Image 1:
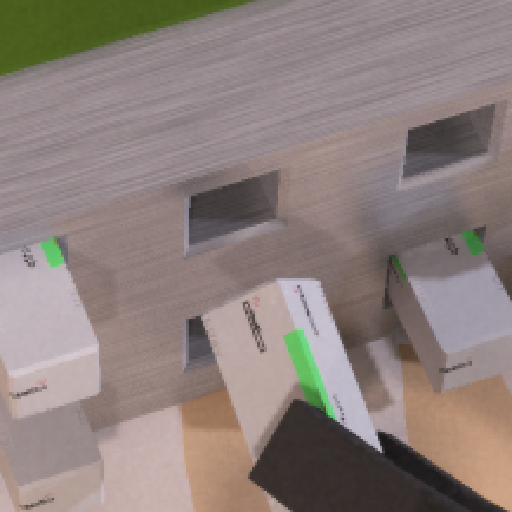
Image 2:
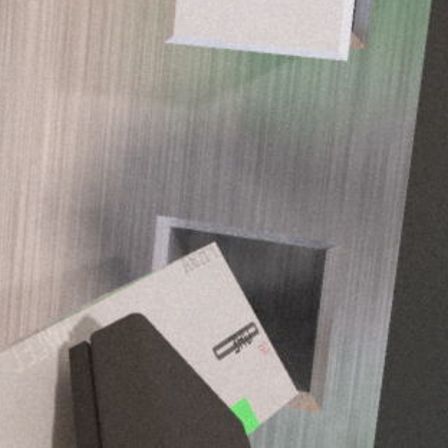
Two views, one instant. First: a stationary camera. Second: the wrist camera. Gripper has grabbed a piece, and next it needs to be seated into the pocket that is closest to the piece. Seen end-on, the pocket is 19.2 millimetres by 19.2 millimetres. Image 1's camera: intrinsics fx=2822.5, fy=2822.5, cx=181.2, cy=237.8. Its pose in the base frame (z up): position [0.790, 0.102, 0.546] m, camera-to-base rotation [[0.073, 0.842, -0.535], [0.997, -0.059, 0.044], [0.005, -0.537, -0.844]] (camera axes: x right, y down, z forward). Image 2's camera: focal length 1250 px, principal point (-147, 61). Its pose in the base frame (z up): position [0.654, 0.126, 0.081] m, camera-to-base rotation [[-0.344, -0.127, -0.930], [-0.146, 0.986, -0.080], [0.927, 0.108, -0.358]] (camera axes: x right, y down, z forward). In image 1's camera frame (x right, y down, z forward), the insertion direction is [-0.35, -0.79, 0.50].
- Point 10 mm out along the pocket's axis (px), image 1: (255, 252)
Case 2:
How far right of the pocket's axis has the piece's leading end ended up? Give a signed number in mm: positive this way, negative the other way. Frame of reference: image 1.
-2.7
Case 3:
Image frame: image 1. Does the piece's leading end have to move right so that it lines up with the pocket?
Yes
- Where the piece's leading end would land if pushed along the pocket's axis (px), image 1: (227, 225)
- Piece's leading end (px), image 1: (258, 294)
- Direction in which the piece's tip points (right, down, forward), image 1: [-0.33, -0.92, 0.20]
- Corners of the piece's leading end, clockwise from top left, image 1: (205, 310), (274, 277), (311, 278), (243, 309)
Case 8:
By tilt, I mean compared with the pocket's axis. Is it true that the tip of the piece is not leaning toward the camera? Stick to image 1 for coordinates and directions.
No
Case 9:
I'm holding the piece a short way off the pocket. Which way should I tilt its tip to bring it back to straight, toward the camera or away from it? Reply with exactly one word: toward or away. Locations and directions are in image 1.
away
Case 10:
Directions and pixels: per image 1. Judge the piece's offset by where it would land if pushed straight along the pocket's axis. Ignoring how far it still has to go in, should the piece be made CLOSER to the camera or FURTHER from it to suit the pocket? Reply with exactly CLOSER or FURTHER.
CLOSER
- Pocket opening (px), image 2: (238, 313)
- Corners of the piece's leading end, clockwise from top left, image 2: (107, 302), (215, 250), (290, 385), (173, 429)
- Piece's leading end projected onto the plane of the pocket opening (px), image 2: (210, 294)
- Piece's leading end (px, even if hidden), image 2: (194, 341)
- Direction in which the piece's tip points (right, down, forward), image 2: [0.65, -0.12, 0.75]
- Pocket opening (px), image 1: (237, 212)
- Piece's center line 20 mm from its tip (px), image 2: (108, 396)
